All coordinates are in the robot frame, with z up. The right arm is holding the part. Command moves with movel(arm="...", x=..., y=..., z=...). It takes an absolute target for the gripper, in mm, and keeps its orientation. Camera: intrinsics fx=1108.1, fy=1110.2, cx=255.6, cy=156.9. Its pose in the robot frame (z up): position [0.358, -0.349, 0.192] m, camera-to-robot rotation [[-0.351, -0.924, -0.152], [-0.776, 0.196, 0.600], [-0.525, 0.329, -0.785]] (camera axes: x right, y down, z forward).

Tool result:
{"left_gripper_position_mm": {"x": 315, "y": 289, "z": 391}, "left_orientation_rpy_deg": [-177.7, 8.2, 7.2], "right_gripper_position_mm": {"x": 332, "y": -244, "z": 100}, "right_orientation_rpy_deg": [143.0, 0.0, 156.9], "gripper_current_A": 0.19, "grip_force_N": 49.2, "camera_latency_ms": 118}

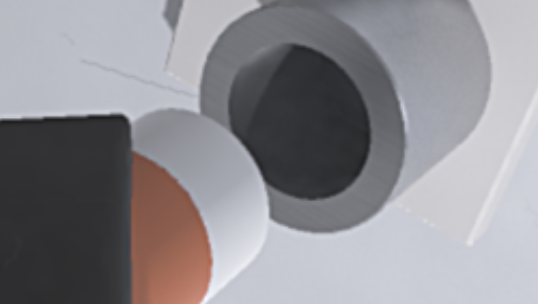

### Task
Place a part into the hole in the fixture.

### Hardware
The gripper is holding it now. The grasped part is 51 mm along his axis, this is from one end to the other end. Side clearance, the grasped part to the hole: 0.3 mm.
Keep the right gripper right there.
movel(arm="right", x=332, y=-244, z=100)
